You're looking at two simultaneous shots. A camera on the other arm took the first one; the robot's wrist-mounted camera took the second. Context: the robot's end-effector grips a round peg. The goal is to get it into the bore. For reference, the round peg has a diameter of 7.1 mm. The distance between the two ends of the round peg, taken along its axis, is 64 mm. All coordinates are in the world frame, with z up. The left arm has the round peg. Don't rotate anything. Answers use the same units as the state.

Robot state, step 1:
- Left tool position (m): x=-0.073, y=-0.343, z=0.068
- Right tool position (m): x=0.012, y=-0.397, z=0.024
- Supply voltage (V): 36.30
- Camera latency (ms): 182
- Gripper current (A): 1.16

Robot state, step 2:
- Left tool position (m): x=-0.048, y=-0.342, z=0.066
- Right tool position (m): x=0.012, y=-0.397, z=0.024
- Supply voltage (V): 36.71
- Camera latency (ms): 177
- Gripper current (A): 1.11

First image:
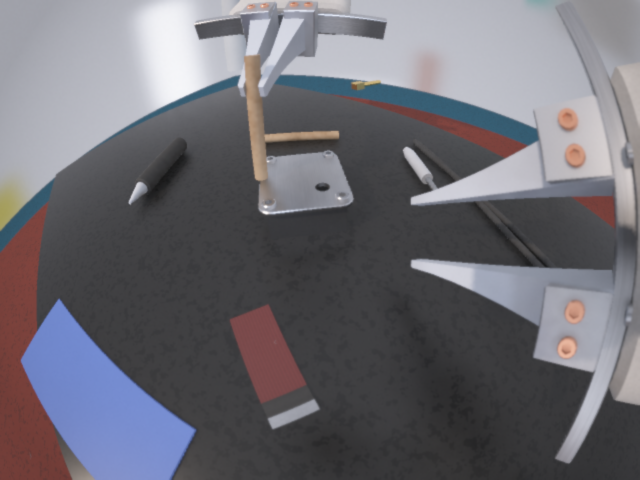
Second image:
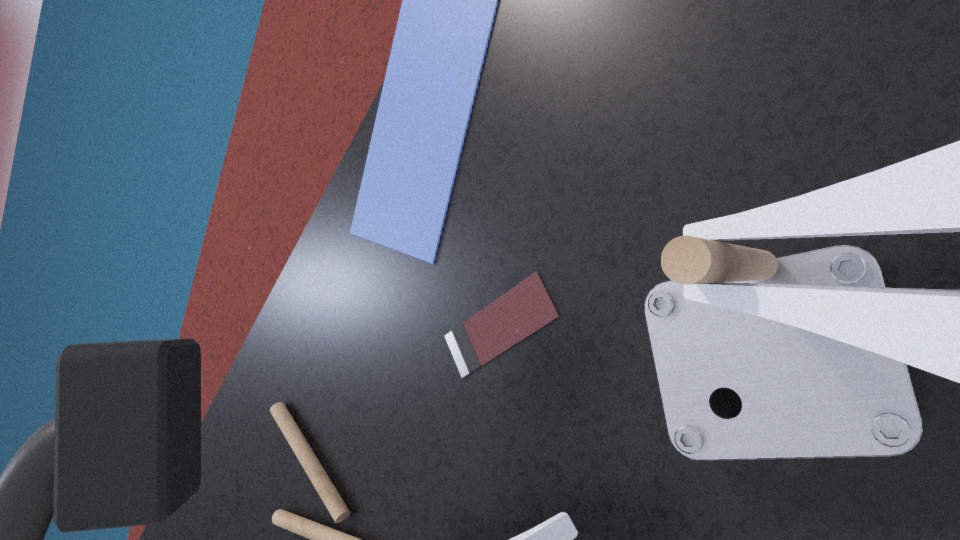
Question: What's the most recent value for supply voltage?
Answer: 36.71 V
